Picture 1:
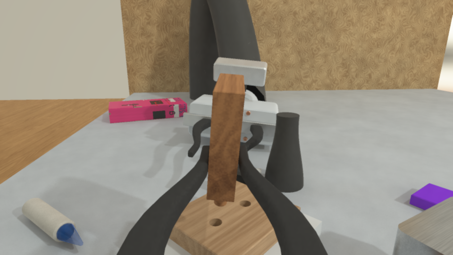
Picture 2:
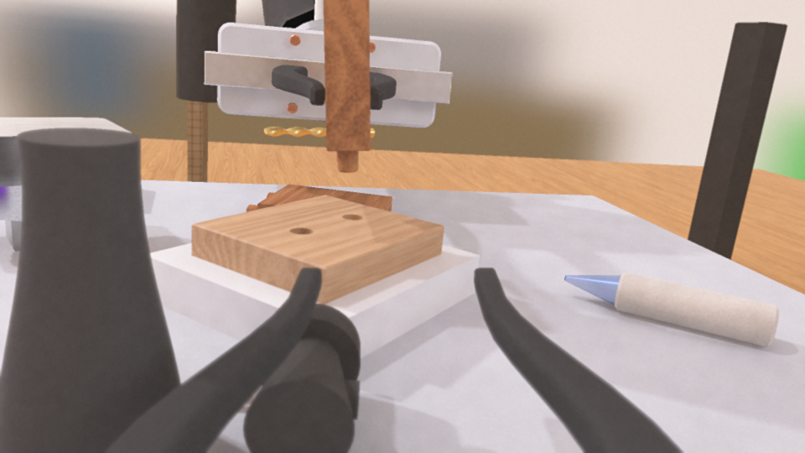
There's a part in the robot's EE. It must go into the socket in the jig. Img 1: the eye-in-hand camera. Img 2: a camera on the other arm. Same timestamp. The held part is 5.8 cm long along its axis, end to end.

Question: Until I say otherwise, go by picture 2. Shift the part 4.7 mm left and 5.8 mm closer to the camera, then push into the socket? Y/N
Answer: No. Tilt the part's tail end 5° right and 4° closer to the camera, pivoting on its leading end. Twist it 40° clockwise, as seen from its tail end. Then make that move, and guide it straight in.
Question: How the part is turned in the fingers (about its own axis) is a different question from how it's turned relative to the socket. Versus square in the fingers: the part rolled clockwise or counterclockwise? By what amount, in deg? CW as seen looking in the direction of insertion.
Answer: 3° clockwise
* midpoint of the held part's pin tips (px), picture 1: (221, 189)
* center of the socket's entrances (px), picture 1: (231, 212)
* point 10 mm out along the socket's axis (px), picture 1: (231, 196)
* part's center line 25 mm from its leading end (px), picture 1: (225, 146)
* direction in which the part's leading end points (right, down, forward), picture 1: [-0.08, 0.93, 0.35]
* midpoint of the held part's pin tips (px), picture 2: (346, 166)
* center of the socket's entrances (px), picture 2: (328, 223)
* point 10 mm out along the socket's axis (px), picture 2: (330, 193)
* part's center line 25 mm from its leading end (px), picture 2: (345, 87)
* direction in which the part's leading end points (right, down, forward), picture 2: [0.00, 0.98, 0.21]
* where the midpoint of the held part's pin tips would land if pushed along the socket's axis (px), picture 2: (343, 219)
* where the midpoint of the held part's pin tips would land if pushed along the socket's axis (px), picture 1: (222, 218)
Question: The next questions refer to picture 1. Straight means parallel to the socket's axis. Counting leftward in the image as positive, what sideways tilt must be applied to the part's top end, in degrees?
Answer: 4°
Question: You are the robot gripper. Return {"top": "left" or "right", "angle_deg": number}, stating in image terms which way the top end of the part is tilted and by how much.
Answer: {"top": "right", "angle_deg": 4}
